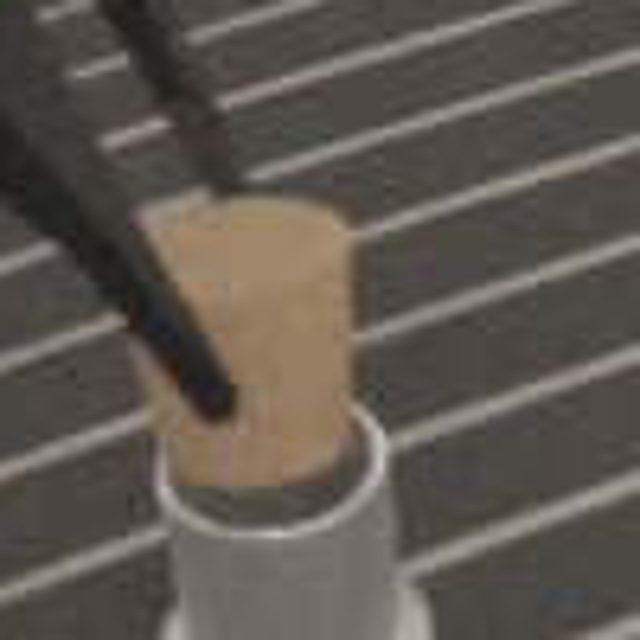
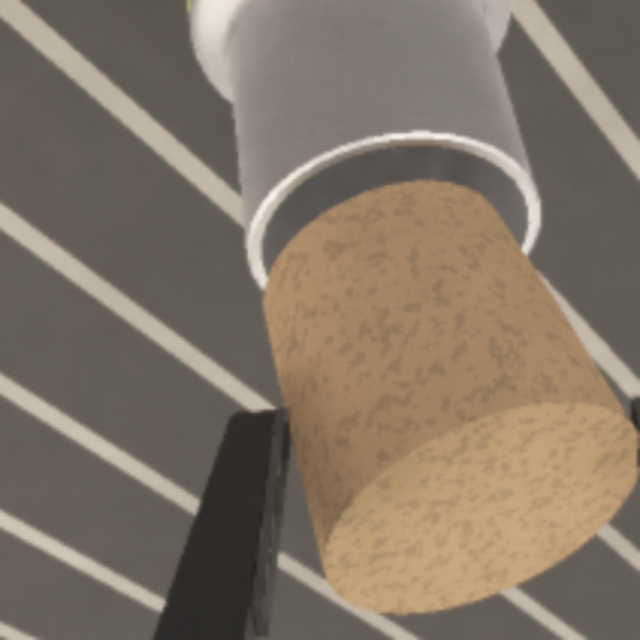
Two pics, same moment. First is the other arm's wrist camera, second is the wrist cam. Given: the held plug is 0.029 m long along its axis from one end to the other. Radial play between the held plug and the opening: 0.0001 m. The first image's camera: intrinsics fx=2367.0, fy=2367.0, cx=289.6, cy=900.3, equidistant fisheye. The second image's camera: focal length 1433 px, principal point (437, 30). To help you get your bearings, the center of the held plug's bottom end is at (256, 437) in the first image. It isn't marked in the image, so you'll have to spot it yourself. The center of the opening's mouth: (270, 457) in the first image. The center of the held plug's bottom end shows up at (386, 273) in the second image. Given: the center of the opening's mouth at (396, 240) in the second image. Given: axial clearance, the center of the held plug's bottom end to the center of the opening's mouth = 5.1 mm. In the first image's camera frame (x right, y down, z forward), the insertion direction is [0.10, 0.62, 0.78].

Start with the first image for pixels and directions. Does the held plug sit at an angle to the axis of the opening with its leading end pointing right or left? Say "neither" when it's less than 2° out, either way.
neither
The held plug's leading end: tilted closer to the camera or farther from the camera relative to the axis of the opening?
Closer
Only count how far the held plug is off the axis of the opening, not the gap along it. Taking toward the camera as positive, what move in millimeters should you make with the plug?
-1.6 mm
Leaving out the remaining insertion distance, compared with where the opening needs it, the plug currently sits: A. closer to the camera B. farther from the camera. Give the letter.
A
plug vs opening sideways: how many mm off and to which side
1.6 mm, left
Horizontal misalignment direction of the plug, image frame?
left
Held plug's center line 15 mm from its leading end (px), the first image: (244, 339)
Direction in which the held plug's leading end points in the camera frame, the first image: [0.10, 0.75, 0.66]
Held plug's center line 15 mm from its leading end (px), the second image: (435, 389)
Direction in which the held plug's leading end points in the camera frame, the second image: [-0.34, -0.62, 0.71]
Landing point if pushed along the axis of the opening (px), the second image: (379, 234)
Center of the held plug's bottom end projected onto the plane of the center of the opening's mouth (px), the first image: (260, 466)
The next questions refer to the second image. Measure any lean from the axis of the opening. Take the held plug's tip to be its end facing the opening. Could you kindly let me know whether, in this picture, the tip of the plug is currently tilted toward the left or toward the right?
The tip is tilted toward the left.
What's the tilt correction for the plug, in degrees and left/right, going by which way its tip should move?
10.1° right
